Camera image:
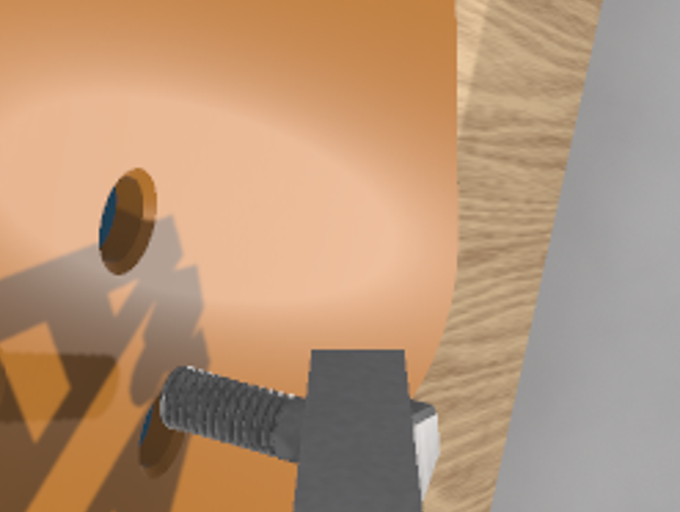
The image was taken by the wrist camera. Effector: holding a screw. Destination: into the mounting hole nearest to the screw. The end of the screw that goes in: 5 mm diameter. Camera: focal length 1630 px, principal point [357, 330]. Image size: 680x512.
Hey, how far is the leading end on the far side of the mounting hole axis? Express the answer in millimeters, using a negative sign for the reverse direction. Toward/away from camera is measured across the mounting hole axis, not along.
-6
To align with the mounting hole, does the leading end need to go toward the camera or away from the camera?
Away
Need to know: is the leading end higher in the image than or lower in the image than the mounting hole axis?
Higher
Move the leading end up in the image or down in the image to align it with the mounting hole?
Down
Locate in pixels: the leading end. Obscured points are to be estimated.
[174, 395]
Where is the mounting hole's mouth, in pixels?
[164, 431]
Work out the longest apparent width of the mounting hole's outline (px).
80 px
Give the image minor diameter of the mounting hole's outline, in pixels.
35 px
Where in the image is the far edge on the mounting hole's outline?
[180, 436]
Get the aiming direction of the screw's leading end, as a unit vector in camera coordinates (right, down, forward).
[-0.90, -0.22, 0.38]
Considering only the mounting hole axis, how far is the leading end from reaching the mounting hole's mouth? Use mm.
3 mm
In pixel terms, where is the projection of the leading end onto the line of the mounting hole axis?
[197, 441]
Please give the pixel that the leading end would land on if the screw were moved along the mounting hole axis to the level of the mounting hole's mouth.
[140, 385]
